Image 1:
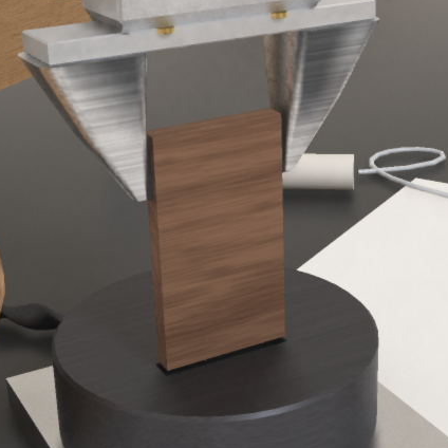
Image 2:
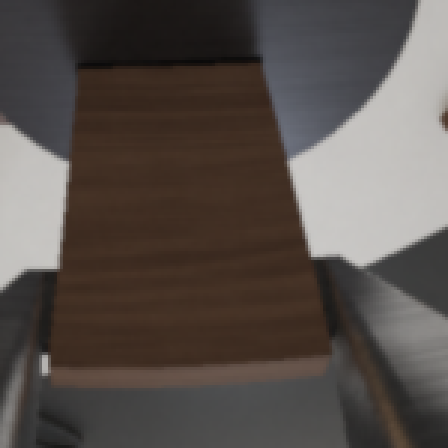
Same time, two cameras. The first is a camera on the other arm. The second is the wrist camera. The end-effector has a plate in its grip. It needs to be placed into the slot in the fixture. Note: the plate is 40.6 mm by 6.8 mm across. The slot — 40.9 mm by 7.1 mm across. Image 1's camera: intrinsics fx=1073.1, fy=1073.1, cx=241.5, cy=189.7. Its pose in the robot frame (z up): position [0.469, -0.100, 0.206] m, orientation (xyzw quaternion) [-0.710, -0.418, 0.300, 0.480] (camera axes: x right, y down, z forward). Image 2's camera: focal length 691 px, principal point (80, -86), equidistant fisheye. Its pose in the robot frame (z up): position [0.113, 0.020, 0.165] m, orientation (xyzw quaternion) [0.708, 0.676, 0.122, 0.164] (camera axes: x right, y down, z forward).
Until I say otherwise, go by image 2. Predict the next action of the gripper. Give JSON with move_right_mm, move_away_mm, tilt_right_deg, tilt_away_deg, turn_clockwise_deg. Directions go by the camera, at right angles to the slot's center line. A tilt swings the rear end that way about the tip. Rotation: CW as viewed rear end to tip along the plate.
{"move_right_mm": -0.1, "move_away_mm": -0.1, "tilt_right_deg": 1, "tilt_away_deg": 0, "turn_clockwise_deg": 0}
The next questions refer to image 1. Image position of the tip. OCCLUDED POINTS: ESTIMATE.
(222, 348)
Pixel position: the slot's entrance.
(222, 352)
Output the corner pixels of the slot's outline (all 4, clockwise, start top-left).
(157, 364), (274, 331), (285, 340), (166, 374)
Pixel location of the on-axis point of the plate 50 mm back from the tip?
(216, 198)
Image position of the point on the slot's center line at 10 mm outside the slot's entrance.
(221, 323)
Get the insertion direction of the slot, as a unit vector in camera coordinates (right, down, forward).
[0.03, 0.93, 0.36]
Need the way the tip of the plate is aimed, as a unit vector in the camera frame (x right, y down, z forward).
[0.03, 0.93, 0.37]
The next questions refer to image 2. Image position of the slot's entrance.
(169, 74)
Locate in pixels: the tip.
(170, 78)
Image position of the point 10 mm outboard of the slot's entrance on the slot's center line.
(172, 102)
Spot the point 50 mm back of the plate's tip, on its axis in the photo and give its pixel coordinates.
(183, 256)
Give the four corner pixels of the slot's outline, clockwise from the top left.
(77, 63), (260, 57), (257, 82), (78, 89)
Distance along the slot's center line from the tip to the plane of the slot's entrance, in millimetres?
1 mm
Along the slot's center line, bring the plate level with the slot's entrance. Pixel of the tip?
(169, 74)
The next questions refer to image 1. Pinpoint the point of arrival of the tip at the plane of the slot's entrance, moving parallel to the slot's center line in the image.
(222, 352)
